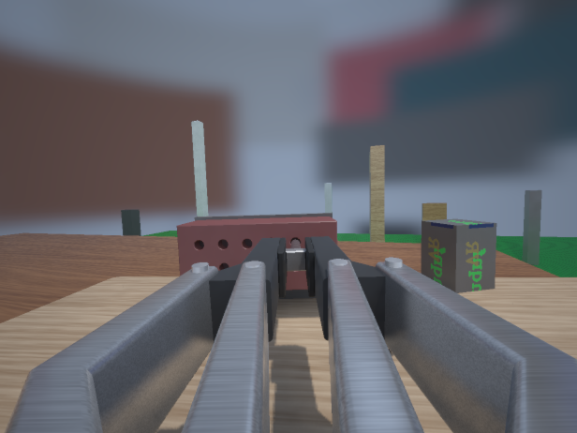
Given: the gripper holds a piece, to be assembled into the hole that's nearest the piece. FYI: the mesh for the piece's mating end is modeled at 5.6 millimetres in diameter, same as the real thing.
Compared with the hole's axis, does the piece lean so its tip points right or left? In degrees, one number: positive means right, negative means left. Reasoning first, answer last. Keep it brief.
Tip at (295, 244)
30 mm back along its center line: (295, 256)
If it were straight, that would be at (295, 257)
The difference has a component of 0.1 px right
At about 2.11 px/mm, that's 0.1 / 2.11 = 0.0 mm
Its tail end leans asin(0.0 / 30) = 0° that way
Answer: 0

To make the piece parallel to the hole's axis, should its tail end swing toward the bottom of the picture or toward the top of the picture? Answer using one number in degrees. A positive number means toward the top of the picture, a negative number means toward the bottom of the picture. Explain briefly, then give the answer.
Tip at (295, 244)
30 mm back along its center line: (295, 256)
If it were straight, that would be at (295, 257)
The difference has a component of 0.1 px toward the top of the picture
At about 2.08 px/mm, that's 0.1 / 2.08 = 0.0 mm
Its tail end leans asin(0.0 / 30) = 0° that way
Answer: 0

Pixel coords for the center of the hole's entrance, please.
(295, 242)

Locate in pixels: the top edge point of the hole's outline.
(295, 237)

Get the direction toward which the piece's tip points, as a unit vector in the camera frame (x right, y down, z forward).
[0.01, -0.07, 1.00]

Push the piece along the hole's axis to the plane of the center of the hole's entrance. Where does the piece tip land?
(295, 242)
